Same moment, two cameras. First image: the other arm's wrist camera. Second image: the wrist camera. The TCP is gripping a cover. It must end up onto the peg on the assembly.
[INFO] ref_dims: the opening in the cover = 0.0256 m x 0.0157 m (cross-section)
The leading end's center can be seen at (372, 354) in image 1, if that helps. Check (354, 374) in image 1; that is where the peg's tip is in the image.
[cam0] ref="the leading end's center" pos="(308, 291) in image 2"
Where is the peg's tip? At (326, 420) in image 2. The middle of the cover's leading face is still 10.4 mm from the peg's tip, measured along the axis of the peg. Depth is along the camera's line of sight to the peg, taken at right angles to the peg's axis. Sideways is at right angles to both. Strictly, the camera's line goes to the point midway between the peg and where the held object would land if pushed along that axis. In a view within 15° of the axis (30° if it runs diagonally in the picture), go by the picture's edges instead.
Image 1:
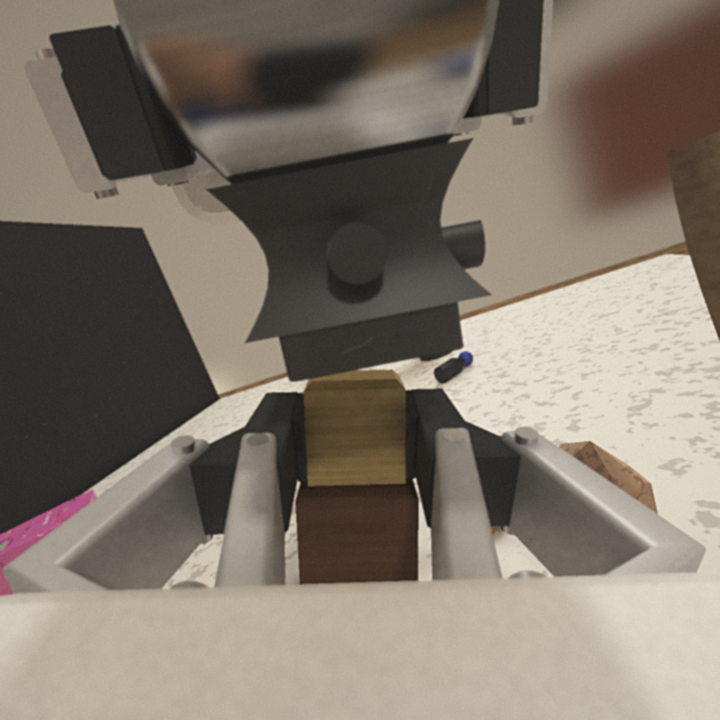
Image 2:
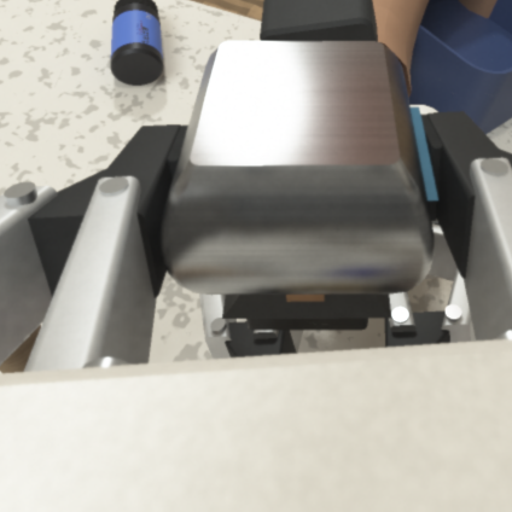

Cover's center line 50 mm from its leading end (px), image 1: (319, 69)
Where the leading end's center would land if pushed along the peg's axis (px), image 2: (315, 308)
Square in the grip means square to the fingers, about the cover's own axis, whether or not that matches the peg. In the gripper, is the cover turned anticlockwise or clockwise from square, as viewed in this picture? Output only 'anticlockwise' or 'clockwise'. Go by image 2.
clockwise
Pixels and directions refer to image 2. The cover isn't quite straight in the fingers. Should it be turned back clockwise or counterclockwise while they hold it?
It should be turned back counterclockwise, 3 degrees.
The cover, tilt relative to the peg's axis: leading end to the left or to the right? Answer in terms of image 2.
Left
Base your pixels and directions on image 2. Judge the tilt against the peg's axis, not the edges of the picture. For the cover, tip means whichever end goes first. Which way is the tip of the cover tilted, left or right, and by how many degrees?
Left, 9 degrees
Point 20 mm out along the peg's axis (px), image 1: (352, 297)
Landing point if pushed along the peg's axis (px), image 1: (373, 405)
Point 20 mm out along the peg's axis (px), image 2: (310, 391)
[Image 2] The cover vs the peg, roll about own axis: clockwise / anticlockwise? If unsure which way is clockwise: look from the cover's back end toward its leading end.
Anticlockwise
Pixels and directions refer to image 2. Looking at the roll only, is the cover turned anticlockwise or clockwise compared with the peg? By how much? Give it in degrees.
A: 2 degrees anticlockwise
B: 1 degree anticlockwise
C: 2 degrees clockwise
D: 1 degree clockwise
A
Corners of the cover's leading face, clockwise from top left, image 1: (299, 358), (438, 331), (466, 349), (287, 384)
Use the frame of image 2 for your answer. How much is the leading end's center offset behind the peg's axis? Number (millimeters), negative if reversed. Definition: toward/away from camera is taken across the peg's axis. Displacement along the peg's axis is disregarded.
25.8
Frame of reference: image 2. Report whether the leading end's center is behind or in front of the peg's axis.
Behind
